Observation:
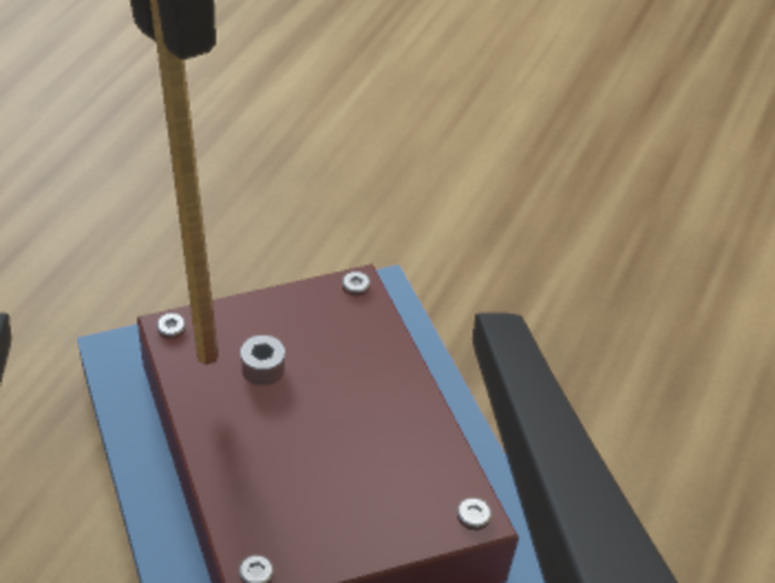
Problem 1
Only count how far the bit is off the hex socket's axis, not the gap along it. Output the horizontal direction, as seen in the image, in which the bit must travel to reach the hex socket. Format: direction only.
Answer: right
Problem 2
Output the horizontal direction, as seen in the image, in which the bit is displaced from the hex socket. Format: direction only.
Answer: left
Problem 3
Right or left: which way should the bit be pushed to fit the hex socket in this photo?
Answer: It should be pushed to the right.
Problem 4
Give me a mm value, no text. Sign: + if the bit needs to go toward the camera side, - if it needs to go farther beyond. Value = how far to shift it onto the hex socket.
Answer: -3.1
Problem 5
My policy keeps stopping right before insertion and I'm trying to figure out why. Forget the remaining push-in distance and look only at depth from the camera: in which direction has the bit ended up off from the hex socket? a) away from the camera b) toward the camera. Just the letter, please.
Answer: b
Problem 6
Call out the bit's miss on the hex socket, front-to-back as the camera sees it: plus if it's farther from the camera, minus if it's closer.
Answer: -3.1 mm
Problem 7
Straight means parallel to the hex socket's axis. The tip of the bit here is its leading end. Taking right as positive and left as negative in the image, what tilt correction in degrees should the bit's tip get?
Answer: -3°
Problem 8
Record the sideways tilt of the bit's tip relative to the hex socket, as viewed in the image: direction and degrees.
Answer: Right, 3°
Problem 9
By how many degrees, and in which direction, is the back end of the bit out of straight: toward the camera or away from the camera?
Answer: 11°, away from the camera
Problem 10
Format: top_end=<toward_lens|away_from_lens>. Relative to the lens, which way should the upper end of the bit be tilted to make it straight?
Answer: top_end=toward_lens
